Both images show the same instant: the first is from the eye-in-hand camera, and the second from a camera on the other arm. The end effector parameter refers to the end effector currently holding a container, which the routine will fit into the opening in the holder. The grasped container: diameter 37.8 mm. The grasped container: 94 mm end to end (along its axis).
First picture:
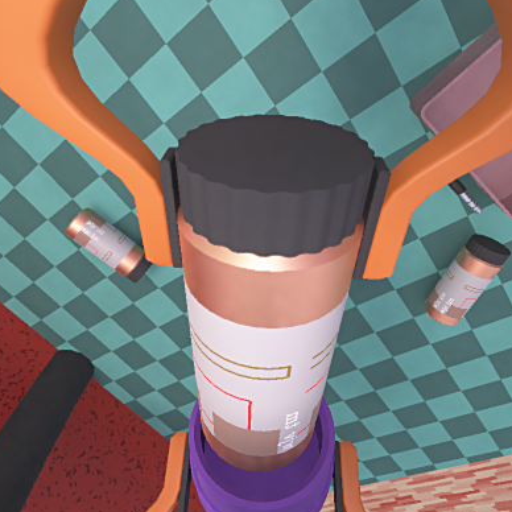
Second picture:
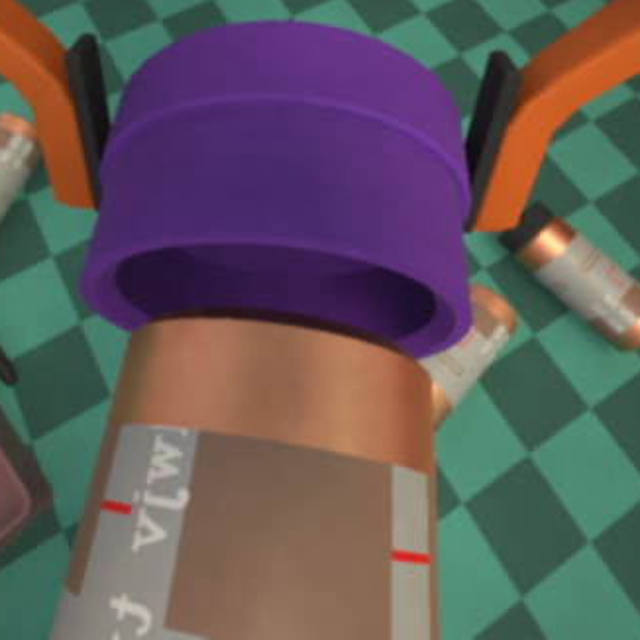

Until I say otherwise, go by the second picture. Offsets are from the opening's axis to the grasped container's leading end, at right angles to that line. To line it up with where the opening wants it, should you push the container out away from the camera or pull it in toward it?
Pull in
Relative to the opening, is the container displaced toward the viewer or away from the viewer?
Away from the viewer
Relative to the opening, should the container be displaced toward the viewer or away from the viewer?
Toward the viewer
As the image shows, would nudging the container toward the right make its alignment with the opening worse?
Yes
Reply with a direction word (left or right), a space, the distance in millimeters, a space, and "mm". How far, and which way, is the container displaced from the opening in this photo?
right 1 mm
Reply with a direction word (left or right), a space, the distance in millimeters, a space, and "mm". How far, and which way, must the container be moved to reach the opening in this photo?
left 1 mm
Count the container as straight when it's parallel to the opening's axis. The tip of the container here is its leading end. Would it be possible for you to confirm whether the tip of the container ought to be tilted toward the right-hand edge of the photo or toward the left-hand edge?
It ought to be tilted toward the left-hand edge.
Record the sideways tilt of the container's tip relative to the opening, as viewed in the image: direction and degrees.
Right, 3°
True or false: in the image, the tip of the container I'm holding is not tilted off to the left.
True
